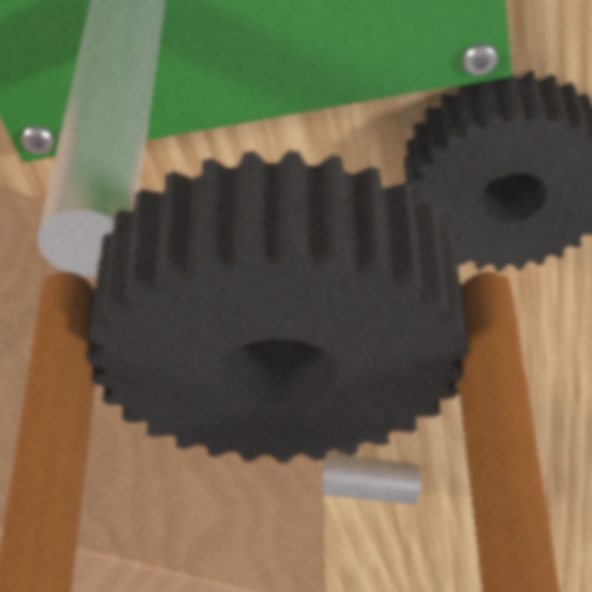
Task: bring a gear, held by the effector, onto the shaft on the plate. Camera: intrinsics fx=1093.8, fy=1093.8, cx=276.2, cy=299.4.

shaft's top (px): (84,244)
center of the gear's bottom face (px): (277,275)
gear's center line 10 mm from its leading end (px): (278,347)
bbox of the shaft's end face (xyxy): [37, 210, 130, 276]
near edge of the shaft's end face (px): (84,210)
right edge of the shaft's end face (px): (130,249)
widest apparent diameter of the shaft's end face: 93 px
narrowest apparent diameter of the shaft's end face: 65 px
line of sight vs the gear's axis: 52°
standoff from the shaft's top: 18.4 mm
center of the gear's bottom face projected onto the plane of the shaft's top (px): (278,171)

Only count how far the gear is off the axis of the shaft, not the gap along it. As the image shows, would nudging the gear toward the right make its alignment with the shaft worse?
Yes

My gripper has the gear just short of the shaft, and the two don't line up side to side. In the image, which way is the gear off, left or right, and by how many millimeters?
Right, 24.2 mm

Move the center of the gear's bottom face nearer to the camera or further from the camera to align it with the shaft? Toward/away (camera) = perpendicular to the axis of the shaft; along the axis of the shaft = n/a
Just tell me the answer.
further

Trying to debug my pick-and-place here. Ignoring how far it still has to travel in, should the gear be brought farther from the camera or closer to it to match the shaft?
Farther

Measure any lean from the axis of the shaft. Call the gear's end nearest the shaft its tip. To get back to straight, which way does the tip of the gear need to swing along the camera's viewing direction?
Away from the camera

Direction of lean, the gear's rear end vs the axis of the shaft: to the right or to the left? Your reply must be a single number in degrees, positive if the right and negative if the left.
1

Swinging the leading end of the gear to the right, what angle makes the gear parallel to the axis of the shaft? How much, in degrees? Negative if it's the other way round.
1
